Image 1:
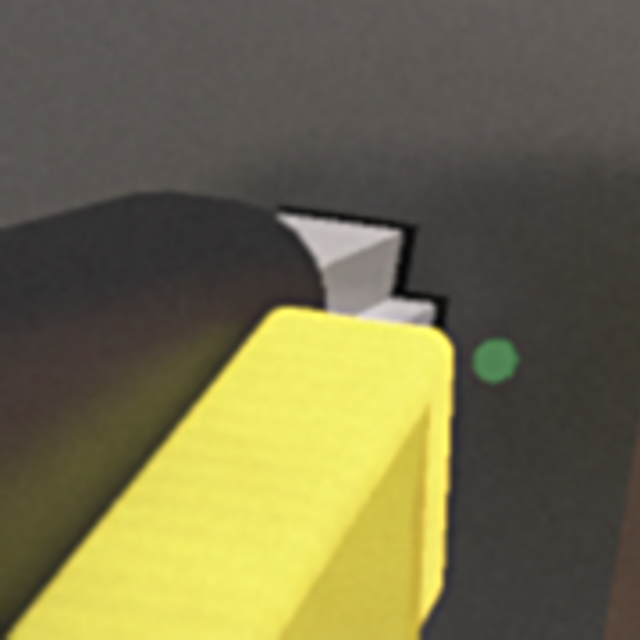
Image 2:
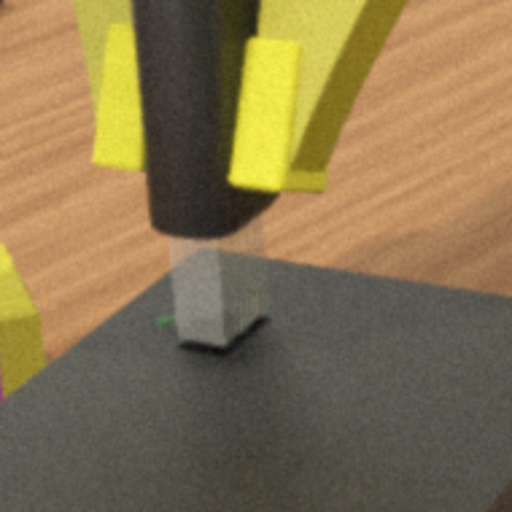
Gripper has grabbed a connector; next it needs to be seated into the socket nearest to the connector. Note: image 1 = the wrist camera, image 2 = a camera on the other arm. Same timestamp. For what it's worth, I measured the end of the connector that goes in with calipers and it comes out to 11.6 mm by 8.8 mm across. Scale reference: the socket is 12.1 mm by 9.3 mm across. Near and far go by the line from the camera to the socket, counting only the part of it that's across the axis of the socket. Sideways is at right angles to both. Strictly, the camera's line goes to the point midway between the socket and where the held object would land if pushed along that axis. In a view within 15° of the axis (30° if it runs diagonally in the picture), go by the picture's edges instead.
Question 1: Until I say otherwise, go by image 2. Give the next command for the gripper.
It's lined up and straight, so slide it straight in.
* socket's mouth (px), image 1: (326, 335)
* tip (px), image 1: (314, 340)
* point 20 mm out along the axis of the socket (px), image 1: (123, 444)
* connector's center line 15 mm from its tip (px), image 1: (167, 418)
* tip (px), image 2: (224, 323)
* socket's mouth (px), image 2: (224, 333)
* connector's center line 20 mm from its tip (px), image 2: (213, 174)
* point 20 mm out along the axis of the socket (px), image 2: (213, 183)
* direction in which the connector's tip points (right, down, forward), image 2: [0.08, 0.92, 0.37]
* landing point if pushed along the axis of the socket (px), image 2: (225, 333)
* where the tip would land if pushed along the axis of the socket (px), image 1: (325, 334)
